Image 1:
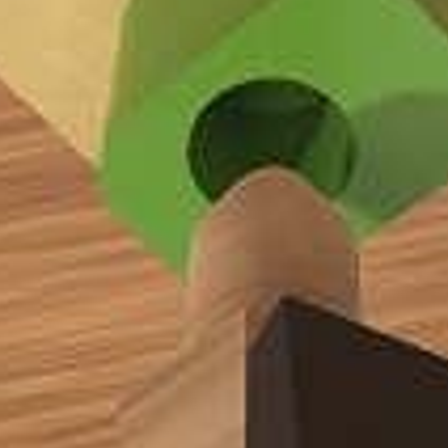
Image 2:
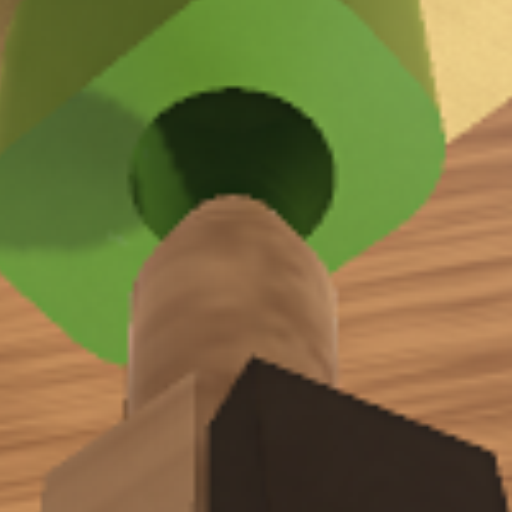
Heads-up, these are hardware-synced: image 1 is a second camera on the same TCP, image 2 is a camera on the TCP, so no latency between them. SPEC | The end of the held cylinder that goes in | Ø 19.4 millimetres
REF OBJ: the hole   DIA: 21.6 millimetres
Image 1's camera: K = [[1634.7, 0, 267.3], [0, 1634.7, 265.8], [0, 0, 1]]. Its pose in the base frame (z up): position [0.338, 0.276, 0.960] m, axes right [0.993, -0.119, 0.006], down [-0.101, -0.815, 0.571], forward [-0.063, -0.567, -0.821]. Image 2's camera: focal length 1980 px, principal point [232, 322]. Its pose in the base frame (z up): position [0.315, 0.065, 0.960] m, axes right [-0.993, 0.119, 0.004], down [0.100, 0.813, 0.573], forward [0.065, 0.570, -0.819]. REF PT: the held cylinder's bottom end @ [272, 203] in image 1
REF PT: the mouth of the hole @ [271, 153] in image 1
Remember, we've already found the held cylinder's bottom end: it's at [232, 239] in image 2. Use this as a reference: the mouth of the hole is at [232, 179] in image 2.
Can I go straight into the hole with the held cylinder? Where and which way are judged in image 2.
Yes. It's lined up and straight, so push it straight in.
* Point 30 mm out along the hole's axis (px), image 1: [274, 291]
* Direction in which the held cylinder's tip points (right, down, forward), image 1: [-0.01, -0.57, 0.82]
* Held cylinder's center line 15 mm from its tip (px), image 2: [233, 327]
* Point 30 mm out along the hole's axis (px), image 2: [233, 347]
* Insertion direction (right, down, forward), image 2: [0.00, -0.57, 0.82]
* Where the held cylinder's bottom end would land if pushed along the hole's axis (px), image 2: [232, 179]
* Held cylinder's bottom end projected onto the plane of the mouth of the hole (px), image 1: [271, 153]
